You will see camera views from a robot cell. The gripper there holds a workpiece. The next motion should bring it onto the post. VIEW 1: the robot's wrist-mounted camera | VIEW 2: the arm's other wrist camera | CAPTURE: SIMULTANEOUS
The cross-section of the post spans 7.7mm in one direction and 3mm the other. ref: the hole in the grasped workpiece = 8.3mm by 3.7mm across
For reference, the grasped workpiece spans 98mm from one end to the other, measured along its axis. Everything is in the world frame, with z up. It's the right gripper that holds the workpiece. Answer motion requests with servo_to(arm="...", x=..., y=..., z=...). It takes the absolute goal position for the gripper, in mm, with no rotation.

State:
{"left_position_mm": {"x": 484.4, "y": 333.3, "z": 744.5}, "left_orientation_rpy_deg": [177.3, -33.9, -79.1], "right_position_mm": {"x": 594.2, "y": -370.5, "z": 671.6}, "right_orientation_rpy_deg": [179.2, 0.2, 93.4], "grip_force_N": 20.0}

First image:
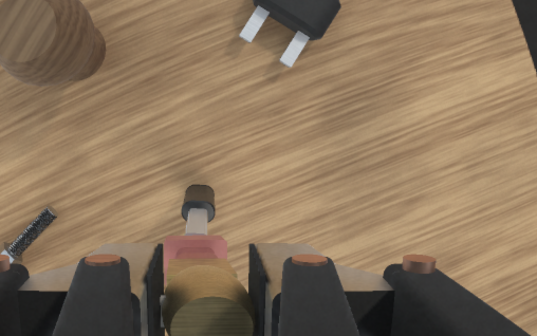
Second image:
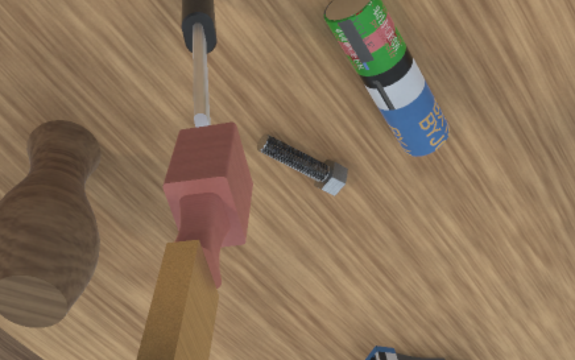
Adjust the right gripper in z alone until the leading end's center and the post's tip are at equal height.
servo_to(arm="right", x=594.2, y=-370.5, z=658.7)

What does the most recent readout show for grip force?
20.0 N
